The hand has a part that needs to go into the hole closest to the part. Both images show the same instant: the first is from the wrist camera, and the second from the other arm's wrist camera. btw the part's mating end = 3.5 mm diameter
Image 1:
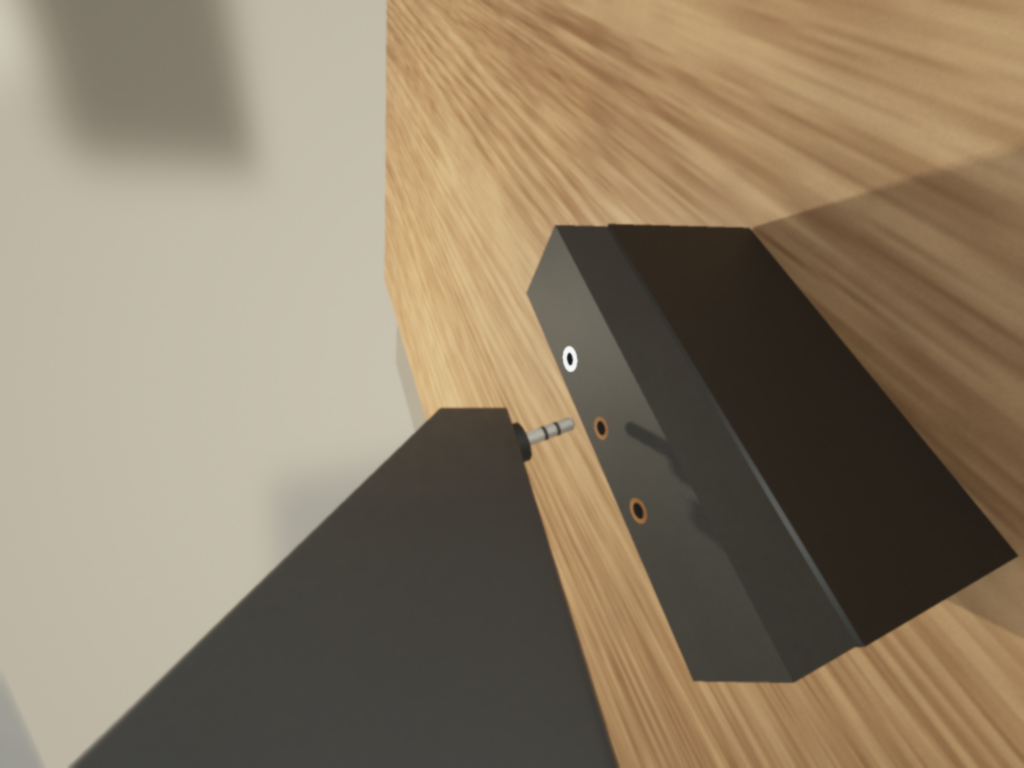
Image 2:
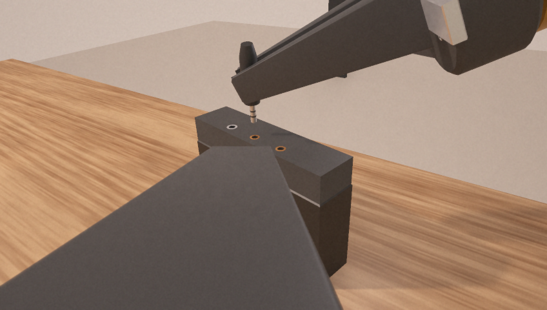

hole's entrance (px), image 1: (601, 428)
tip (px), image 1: (571, 423)
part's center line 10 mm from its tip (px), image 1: (536, 435)
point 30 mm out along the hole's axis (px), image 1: (493, 448)
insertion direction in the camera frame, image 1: [0.91, -0.12, 0.39]
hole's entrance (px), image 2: (254, 137)
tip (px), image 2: (253, 122)
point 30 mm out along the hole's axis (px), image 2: (251, 89)
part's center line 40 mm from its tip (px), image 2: (248, 59)
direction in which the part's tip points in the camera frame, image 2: [0.04, 0.78, 0.62]
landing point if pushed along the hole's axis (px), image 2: (254, 135)
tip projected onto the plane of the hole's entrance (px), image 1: (600, 417)
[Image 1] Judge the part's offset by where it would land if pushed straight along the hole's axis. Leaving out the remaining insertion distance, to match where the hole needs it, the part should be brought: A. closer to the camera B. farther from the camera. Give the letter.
B
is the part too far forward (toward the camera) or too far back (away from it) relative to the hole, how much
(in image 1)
too far forward, 0.9 mm
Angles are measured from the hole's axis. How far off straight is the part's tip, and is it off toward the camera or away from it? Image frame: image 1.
4°, toward the camera
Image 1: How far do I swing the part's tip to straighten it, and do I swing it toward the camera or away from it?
4°, away from the camera
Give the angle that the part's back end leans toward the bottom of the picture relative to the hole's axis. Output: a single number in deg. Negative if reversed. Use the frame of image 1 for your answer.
9
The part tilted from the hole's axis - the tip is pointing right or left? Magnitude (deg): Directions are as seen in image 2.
right, 1°
